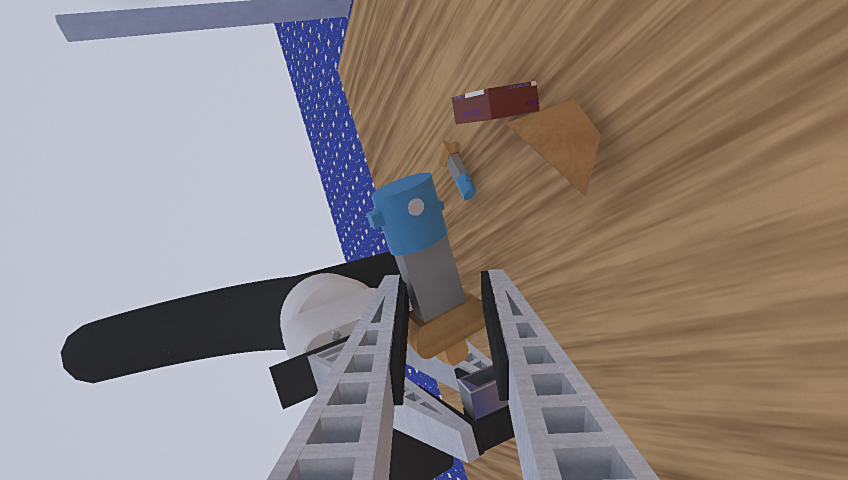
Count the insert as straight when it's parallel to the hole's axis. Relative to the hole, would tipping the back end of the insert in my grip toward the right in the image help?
Yes
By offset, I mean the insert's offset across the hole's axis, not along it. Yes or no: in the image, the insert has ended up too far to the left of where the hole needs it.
Yes
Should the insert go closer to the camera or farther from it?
Farther
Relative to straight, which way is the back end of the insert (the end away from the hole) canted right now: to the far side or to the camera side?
Camera side
